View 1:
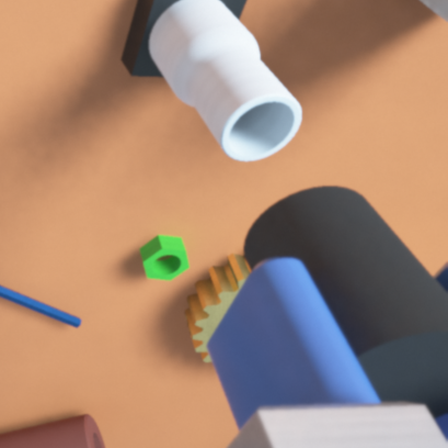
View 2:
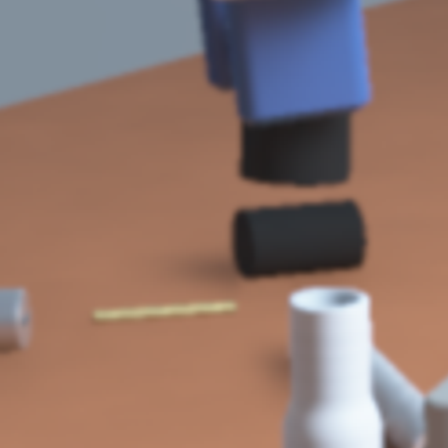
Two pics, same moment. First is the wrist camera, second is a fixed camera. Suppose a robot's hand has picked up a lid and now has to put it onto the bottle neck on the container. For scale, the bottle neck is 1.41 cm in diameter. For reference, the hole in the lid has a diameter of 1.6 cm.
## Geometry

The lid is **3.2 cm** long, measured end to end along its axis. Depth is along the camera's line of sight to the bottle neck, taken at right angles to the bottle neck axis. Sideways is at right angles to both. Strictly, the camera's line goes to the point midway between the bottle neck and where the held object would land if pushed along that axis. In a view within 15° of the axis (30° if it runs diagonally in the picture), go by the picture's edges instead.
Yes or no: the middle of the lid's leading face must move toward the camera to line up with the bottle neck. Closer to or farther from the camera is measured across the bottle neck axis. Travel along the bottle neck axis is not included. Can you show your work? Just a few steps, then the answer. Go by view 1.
View 1: leading end at [305, 234], bottle neck at [261, 129]
View 2: leading end at [294, 178], bottle neck at [328, 298]
Let g be the gap along the axis, d the offset away from view 1's camera, and s the offset to the right in view 1
s ≈ -4.0 mm
In view 1 it looks 18.3 mm out along the axis: 0.67 g + 0.74 d + 0.02 s = 18.3
In view 2 it looks 21.6 mm out along the axis: 0.96 g - 0.24 d - 0.15 s = 21.6
Solving: g = 22.9 mm, d = 4.1 mm
Answer: yes

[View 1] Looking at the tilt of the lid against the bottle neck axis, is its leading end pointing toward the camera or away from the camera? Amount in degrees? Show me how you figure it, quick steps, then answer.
If it were straight, the lid would be seen about 51° from end-on
It's seen about 45° from end-on
Its back end leans 51 - 45 = 6° toward the camera, so its leading end points away from the camera
Answer: away, 6°
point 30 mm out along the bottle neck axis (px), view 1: [343, 237]
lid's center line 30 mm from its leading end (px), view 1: [401, 375]
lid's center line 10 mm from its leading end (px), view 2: [296, 123]
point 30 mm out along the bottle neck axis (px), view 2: [325, 138]
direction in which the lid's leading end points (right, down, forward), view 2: [-0.06, 0.98, 0.20]
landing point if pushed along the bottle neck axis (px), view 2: [297, 301]
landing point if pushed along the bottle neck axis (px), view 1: [250, 155]

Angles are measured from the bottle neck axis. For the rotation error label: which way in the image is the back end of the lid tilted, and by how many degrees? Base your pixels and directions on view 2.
Right, 3°

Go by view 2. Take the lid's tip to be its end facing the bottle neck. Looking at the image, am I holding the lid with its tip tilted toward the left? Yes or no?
Yes
